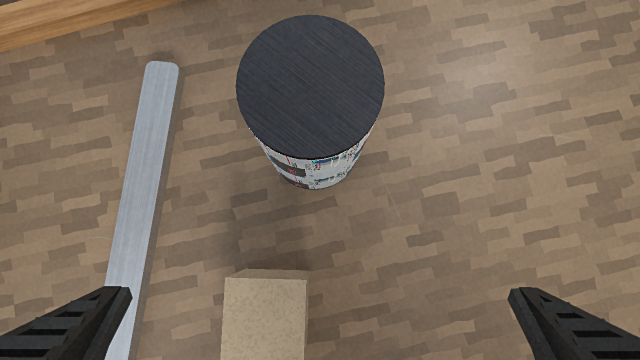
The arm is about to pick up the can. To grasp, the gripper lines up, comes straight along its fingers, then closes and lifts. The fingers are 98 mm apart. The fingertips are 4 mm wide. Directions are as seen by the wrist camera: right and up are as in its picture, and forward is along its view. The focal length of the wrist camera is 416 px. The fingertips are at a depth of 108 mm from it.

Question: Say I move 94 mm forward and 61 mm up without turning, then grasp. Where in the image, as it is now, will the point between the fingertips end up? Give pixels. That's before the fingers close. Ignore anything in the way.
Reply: (320, 113)

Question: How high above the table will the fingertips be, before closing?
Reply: 102 mm

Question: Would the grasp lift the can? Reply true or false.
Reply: true

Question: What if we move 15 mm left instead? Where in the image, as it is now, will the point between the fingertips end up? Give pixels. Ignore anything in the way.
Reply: (263, 292)

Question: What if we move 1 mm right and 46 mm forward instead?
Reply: (323, 258)

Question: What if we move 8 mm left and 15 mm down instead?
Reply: (290, 348)

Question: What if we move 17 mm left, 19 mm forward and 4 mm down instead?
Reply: (265, 287)

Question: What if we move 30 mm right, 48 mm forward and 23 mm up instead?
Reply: (401, 197)

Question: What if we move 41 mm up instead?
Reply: (320, 136)

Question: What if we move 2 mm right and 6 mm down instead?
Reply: (326, 315)

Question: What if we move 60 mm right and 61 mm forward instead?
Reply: (468, 252)
